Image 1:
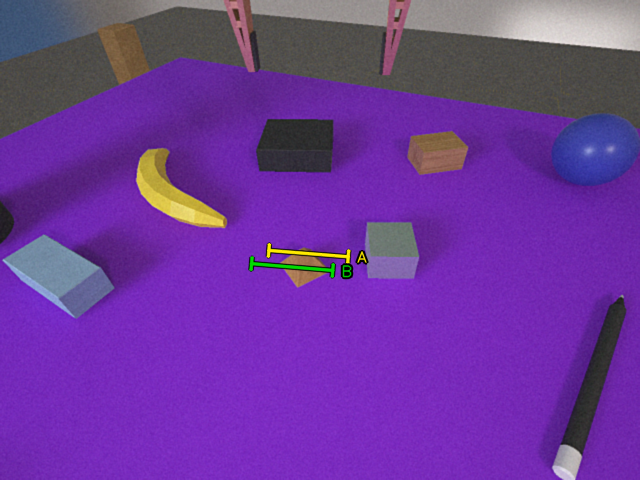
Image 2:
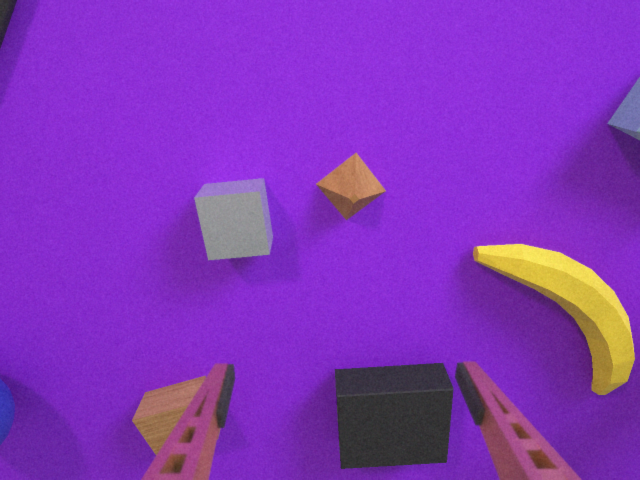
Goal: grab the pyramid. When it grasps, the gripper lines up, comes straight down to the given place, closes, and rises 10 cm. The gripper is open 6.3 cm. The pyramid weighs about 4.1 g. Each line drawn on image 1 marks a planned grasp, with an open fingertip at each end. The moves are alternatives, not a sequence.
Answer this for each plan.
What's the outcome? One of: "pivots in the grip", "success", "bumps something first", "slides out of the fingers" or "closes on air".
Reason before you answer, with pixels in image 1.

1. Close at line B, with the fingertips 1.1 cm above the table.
Open fingertips: (251, 263) and (332, 270)
Way in: clear.
The fingers overlap it by 0.4 cm from their tips.
They meet a corner or a slope.
That's too steep for friction to hold.
Answer: slides out of the fingers

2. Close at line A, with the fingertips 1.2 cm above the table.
Open fingertips: (268, 250) and (348, 256)
Way in: clear.
The fingers overlap it by 0.8 cm from their tips.
They meet a corner or a slope.
That's too steep for friction to hold.
Answer: slides out of the fingers
